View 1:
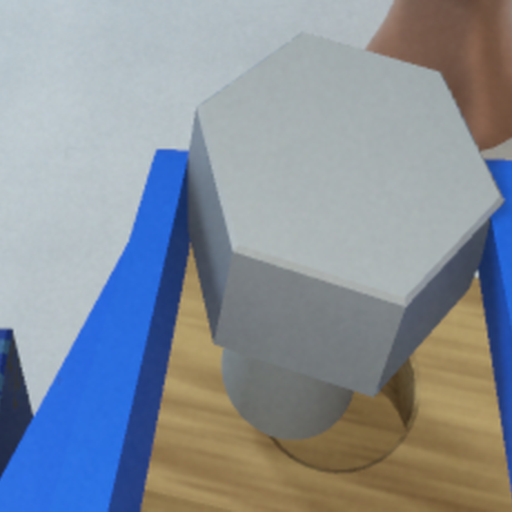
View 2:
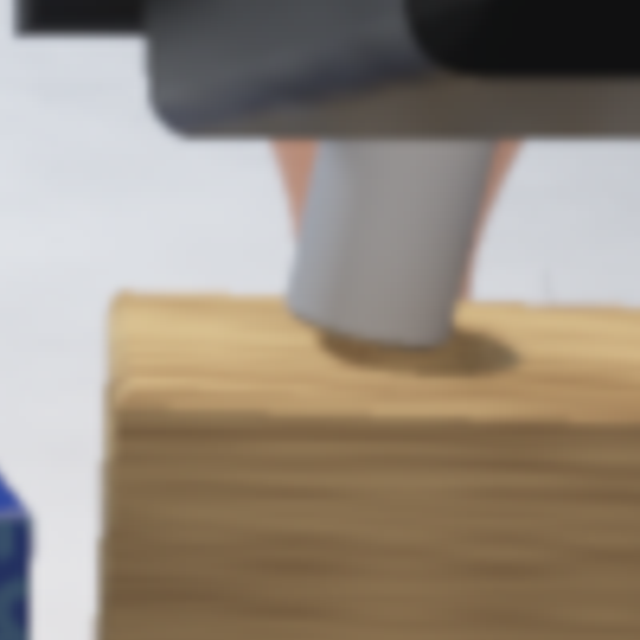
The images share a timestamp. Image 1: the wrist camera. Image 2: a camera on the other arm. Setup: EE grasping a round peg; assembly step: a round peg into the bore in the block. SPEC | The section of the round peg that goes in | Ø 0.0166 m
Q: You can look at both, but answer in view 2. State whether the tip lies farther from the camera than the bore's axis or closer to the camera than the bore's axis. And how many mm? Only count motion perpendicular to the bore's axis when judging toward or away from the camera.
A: 2.1 mm closer
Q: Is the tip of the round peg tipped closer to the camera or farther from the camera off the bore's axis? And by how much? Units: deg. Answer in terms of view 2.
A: 3° closer
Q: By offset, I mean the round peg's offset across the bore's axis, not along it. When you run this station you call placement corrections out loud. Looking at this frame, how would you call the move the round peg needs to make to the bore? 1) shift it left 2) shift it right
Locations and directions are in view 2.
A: 2
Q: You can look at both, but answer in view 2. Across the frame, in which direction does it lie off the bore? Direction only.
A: left
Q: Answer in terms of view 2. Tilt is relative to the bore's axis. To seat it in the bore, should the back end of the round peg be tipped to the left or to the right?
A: left
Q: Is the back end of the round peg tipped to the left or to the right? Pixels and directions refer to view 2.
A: right
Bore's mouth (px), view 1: (336, 379)
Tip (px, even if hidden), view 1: (287, 370)
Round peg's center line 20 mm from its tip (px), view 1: (314, 273)
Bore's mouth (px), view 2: (421, 344)
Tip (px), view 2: (364, 326)
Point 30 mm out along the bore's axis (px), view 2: (444, 44)
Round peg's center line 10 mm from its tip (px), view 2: (387, 229)
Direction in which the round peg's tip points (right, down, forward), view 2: [-0.19, 0.95, 0.26]
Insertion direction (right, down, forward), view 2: [-0.03, 0.95, 0.30]
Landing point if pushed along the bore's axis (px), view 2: (363, 346)
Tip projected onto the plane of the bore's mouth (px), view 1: (288, 379)
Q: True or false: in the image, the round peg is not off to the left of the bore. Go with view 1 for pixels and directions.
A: False
